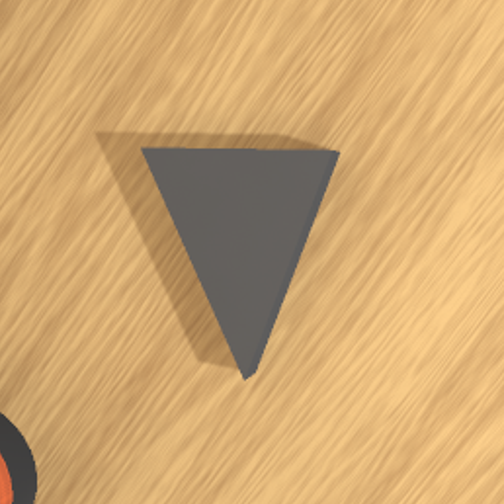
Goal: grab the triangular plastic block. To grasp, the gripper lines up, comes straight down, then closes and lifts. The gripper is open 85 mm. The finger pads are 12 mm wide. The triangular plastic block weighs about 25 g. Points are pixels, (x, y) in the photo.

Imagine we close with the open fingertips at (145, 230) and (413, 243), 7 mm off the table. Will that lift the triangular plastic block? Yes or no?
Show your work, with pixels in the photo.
Way in: clear.
The fingers overlap it by 6 mm from their tips.
Width at the pads: 40 mm
Once gripped, the pads press on it about 20° from head-on.
Weight: about 25 g
Center of mass: (245, 227), 2 mm horizontally from the middle of where it's gripped
The pads can hold that.
Answer: Yes
